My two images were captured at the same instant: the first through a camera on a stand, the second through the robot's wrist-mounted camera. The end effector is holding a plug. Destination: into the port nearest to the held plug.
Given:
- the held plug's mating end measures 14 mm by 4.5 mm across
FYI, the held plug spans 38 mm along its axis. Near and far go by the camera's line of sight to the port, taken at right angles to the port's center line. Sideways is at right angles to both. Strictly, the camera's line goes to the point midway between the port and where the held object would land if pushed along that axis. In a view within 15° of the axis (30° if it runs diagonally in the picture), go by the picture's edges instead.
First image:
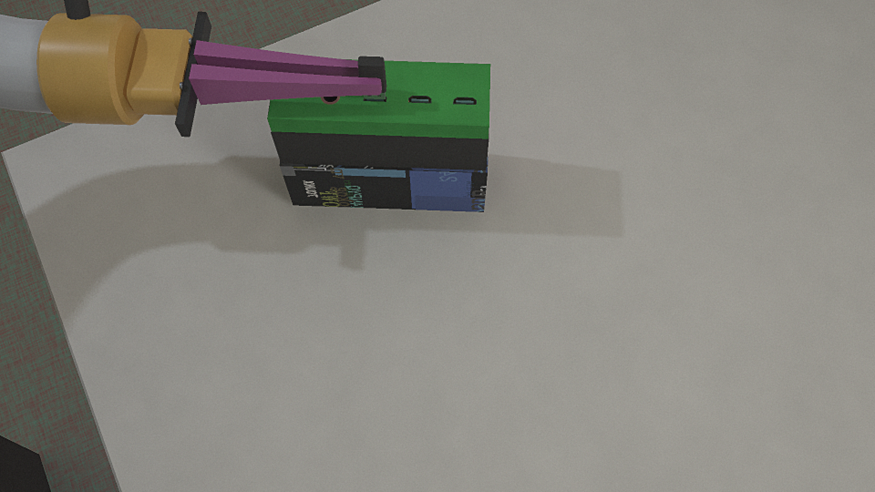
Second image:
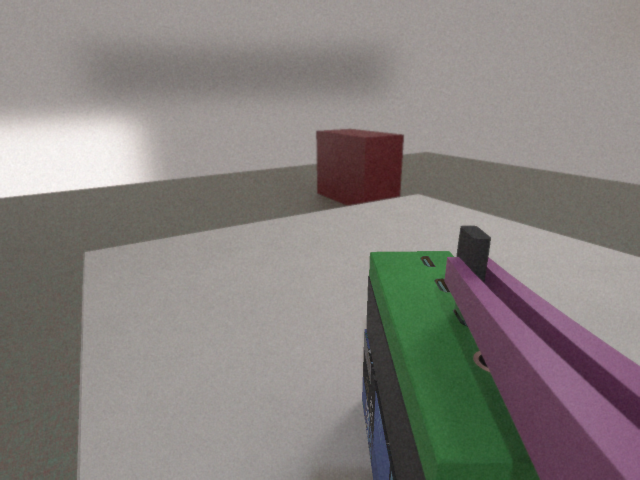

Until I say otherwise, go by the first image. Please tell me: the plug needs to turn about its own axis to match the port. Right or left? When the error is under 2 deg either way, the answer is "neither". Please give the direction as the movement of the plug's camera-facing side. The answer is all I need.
neither
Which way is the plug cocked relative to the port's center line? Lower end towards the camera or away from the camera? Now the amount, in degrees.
0.3 deg away
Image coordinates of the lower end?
[375, 96]
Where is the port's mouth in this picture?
[375, 97]
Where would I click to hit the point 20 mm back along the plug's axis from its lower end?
[372, 78]
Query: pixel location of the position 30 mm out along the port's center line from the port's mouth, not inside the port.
[371, 69]
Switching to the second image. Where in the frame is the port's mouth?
[463, 316]
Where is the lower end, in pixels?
[463, 314]
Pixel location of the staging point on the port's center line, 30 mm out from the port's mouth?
[472, 252]
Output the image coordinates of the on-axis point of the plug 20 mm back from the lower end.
[469, 272]
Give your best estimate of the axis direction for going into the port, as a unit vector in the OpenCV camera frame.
[0.01, 0.94, 0.35]
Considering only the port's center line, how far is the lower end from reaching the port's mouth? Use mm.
1.4 mm
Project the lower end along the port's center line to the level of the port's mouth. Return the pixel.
[463, 316]
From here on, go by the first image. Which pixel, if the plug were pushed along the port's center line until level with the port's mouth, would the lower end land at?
[375, 97]
